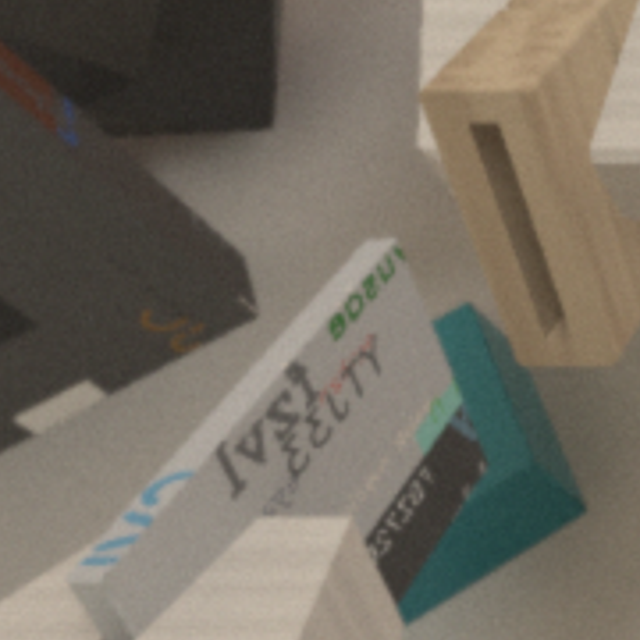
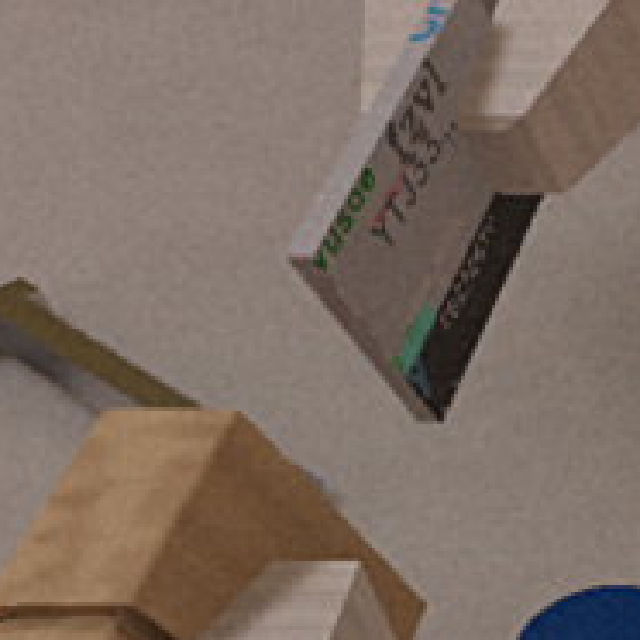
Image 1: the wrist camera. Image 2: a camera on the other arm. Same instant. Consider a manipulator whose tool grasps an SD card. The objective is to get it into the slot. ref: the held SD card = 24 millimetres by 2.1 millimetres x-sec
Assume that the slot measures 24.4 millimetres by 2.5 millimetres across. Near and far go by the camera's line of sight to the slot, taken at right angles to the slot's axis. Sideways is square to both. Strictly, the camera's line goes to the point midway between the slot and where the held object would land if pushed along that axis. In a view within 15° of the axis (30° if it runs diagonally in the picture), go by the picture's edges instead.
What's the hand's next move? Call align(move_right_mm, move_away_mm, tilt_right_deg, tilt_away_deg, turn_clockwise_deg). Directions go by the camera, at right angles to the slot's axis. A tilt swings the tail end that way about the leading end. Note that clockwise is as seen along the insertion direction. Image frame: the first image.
align(0.0, 0.0, 0, 0, 0)
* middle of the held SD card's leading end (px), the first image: (432, 356)
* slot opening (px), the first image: (523, 236)
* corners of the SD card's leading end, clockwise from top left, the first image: (368, 237), (398, 237), (490, 463), (463, 463)
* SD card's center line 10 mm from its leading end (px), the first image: (363, 448)
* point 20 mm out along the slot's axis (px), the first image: (402, 396)
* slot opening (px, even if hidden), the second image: (281, 518)
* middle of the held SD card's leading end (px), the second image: (368, 346)
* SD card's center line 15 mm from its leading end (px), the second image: (439, 205)
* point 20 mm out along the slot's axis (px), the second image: (391, 301)
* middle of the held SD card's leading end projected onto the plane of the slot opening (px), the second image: (281, 518)
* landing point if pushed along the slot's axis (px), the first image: (523, 236)
